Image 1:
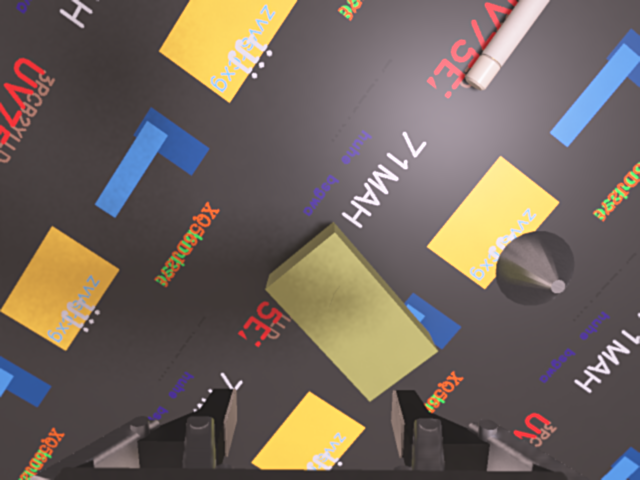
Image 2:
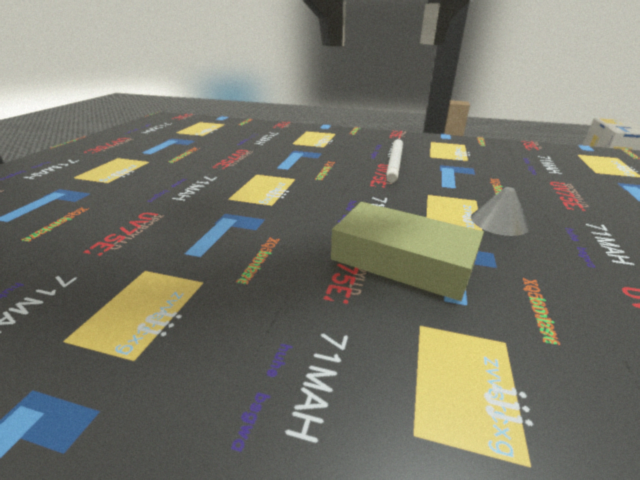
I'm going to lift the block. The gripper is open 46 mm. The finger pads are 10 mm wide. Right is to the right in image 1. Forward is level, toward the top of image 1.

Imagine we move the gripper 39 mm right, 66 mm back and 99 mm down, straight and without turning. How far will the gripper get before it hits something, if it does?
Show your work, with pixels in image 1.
Path of the gripper's tip: [314, 404] to [392, 408]
Height above the table: 119 mm to 20 mm
Nothing is in the way.
Answer: All the way

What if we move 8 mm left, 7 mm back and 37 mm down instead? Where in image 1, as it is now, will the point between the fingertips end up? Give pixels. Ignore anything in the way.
[294, 365]

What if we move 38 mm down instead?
[315, 346]

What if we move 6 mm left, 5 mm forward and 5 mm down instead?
[296, 381]

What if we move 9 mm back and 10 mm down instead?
[314, 411]
